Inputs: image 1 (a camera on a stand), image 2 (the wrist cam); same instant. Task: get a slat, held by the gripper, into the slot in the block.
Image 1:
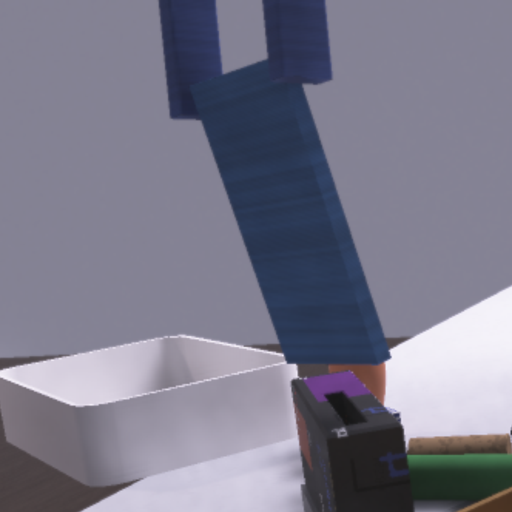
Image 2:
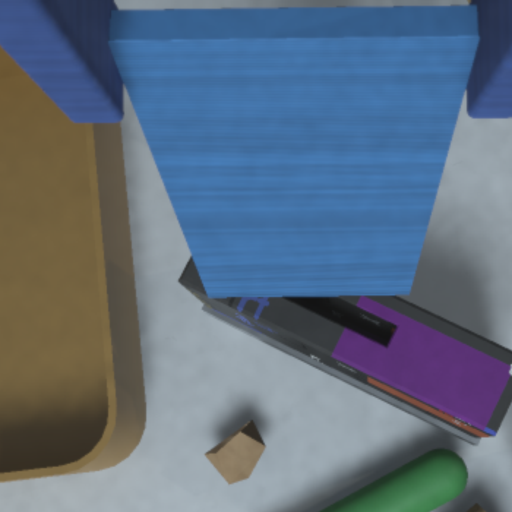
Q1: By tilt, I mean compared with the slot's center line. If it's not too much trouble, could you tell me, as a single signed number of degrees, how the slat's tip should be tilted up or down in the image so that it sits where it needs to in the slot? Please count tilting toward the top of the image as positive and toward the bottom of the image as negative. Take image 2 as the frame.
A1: +11°
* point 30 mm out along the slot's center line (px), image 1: x=331, y=315
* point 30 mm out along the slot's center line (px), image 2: x=296, y=270
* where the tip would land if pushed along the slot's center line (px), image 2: x=313, y=297
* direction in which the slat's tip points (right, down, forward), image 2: [0.00, 0.30, 0.95]
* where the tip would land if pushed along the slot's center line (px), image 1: x=342, y=405
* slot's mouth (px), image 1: x=344, y=406
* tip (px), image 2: x=308, y=286

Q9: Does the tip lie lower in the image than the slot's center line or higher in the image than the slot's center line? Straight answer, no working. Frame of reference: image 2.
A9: lower

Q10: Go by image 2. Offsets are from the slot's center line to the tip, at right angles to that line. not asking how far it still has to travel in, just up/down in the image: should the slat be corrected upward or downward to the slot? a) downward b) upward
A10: b
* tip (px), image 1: x=336, y=361
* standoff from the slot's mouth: 14.8 mm
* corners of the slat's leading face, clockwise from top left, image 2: x=209, y=277, x=408, y=275, x=409, y=295, x=208, y=297

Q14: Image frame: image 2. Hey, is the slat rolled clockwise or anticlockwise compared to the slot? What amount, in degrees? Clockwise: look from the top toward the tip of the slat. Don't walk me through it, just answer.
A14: 28° anticlockwise

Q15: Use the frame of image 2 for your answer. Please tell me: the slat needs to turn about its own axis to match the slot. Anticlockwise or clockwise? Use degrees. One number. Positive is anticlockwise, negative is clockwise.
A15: -28
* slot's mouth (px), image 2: x=306, y=294
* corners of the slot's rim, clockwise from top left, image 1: x=323, y=393, x=342, y=390, x=368, y=421, x=346, y=425

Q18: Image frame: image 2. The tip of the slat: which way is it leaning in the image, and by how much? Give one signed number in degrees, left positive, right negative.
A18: 3°
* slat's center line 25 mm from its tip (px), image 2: x=306, y=244

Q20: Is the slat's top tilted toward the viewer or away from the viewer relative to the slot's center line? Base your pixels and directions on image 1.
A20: toward
